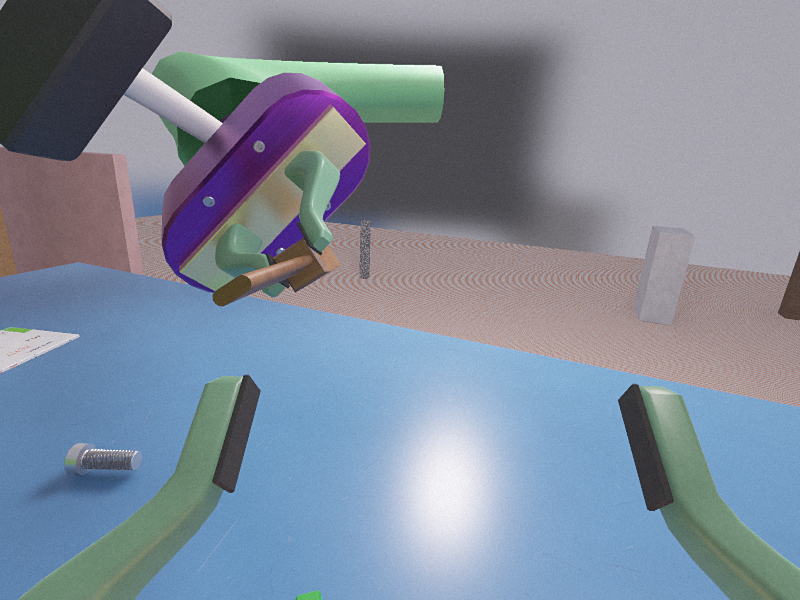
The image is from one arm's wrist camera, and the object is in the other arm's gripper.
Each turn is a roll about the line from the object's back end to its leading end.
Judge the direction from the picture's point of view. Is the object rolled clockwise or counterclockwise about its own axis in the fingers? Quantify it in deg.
Clockwise, 12.3°

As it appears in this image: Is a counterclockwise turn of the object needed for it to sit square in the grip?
Yes

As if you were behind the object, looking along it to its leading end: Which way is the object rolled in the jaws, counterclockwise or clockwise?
Counterclockwise
